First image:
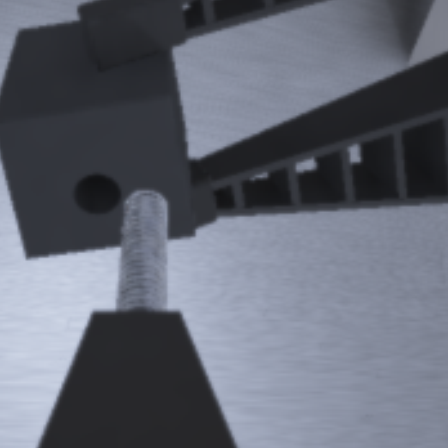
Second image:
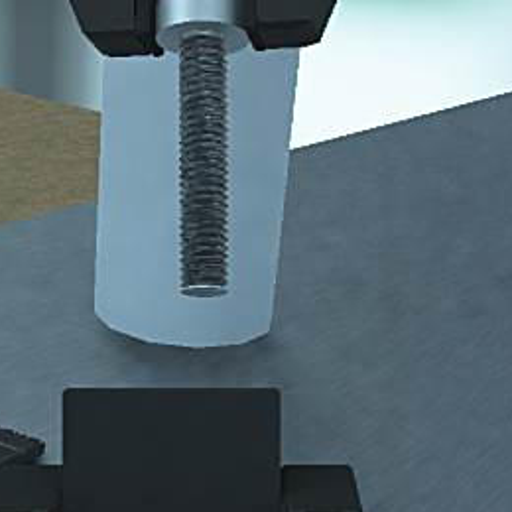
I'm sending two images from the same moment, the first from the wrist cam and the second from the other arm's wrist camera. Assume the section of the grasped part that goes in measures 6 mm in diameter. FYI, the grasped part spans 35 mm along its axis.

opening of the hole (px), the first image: [97, 194]
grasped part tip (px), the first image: [146, 207]
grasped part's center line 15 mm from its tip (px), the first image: [141, 294]
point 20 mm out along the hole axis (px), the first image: [89, 298]
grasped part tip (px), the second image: [204, 293]
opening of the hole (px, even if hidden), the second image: [160, 394]
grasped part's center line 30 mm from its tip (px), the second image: [202, 45]
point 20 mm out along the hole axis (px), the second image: [160, 236]
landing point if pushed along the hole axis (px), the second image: [204, 390]
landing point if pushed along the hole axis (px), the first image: [145, 153]
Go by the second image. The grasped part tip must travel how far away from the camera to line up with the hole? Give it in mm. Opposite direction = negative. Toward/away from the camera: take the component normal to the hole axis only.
+8.7
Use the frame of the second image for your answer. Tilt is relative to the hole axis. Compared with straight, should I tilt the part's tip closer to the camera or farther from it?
Farther from the camera.
